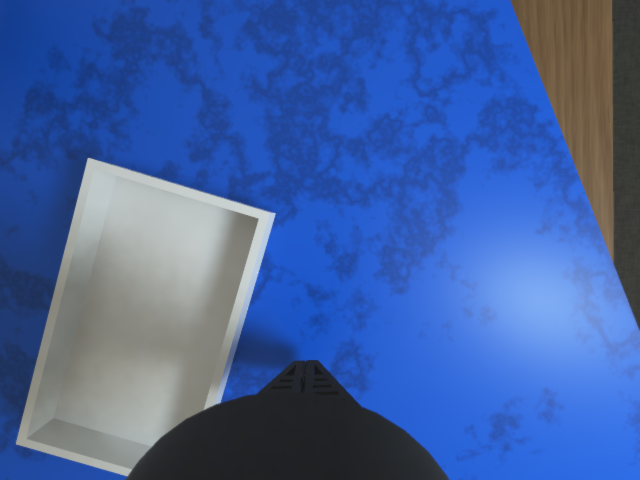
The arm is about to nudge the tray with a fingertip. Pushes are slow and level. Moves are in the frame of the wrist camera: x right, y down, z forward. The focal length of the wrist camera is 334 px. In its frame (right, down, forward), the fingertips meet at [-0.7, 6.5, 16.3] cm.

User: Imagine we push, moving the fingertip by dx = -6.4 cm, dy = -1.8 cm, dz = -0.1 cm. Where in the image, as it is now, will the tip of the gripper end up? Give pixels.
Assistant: [175, 335]

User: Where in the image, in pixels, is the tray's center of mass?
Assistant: [154, 322]

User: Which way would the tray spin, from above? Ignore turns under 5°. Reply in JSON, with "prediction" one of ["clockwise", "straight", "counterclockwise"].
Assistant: {"prediction": "straight"}
